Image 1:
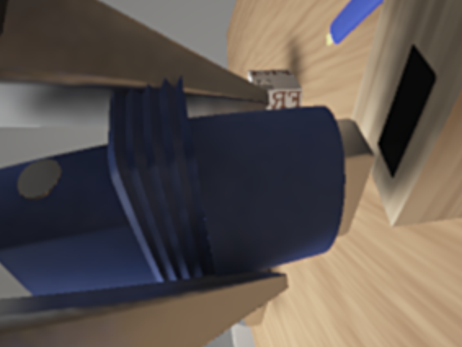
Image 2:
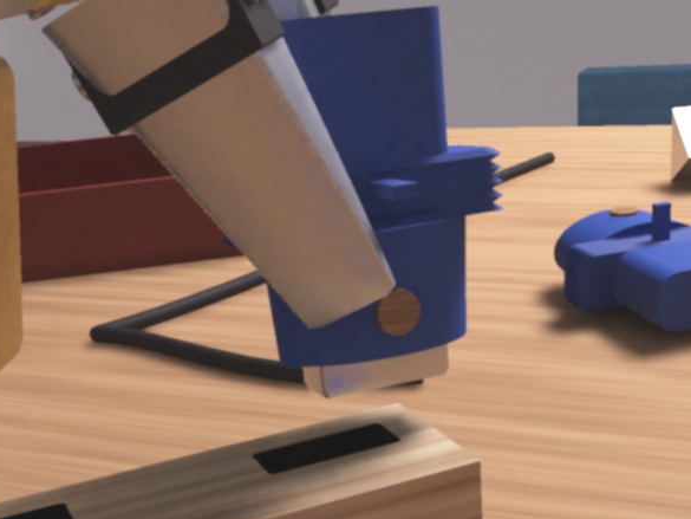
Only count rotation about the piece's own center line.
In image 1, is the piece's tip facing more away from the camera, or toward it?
away
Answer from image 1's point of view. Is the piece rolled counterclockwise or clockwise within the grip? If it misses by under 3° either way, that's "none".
counterclockwise
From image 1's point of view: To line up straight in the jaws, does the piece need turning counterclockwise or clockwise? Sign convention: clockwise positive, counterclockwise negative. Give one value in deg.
32
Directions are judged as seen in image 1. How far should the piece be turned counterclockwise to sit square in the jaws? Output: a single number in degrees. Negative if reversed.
-32
